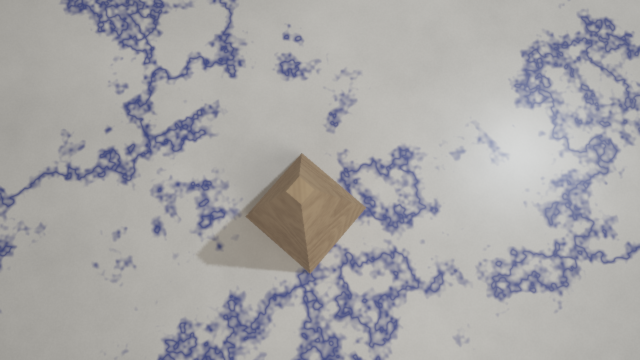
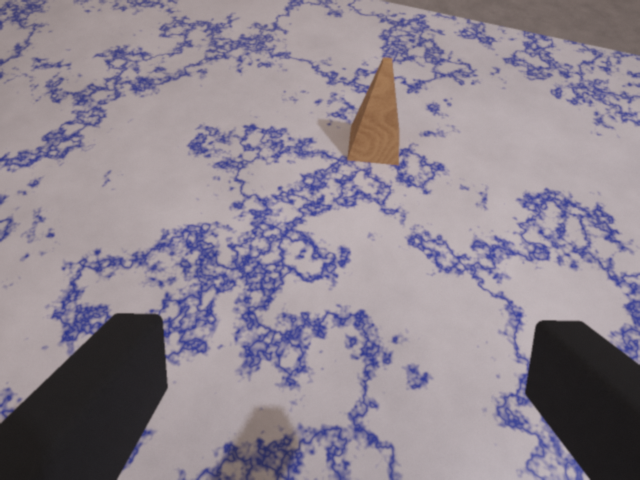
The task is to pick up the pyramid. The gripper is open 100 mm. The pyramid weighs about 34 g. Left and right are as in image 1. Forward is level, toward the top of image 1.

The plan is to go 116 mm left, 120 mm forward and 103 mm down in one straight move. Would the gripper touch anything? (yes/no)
no
